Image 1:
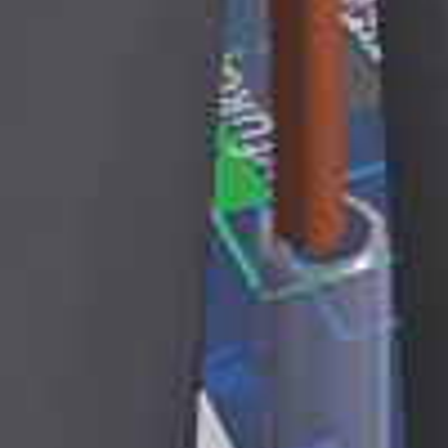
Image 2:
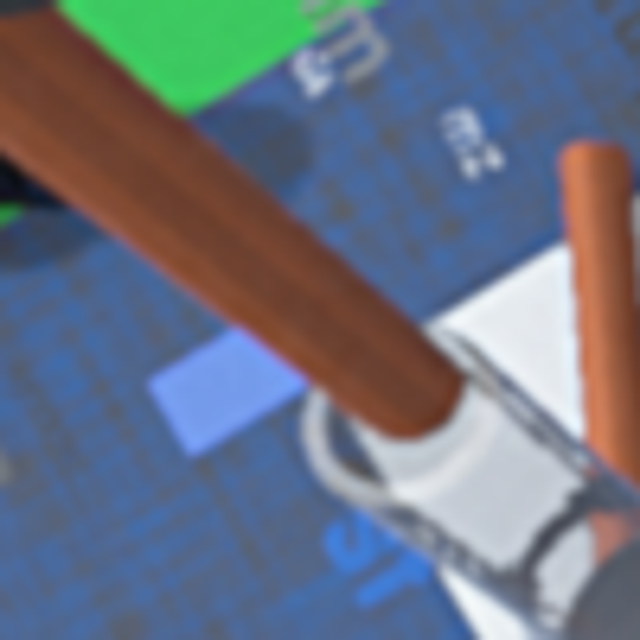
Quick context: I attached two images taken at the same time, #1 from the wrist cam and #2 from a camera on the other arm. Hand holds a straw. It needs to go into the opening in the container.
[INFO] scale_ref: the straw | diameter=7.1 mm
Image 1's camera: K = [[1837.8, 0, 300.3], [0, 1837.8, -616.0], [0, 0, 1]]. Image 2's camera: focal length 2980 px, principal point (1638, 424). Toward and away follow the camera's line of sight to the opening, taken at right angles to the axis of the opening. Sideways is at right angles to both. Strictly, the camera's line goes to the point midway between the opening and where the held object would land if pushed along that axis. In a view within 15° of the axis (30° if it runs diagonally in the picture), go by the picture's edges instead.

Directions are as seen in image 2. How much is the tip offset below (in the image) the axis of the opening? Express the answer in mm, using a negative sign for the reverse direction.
-1.4

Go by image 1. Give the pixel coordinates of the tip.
(308, 225)

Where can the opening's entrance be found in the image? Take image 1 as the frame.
(321, 229)

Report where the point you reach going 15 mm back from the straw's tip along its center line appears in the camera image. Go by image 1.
(306, 86)

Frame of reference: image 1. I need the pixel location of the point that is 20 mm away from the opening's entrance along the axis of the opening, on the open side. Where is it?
(319, 43)

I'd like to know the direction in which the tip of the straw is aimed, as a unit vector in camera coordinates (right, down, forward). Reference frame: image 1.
[0.01, 0.98, 0.21]

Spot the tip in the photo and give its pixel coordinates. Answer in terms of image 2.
(412, 392)

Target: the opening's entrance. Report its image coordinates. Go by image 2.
(400, 412)

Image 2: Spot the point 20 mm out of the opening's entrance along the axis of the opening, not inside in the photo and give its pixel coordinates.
(253, 294)

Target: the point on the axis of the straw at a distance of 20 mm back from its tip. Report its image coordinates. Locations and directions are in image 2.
(266, 272)

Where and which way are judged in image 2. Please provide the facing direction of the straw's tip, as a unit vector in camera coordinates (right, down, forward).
[0.03, 0.34, 0.94]

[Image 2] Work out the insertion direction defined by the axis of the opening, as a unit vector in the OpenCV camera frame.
[0.03, 0.34, 0.94]

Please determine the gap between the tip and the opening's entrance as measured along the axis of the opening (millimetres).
1.0

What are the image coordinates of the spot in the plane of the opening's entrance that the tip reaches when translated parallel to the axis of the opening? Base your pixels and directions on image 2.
(418, 398)

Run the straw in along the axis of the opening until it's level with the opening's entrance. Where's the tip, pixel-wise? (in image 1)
(308, 234)

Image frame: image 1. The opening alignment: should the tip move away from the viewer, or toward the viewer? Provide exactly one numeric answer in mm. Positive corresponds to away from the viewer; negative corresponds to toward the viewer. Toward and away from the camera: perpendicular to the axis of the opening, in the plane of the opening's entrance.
0.7
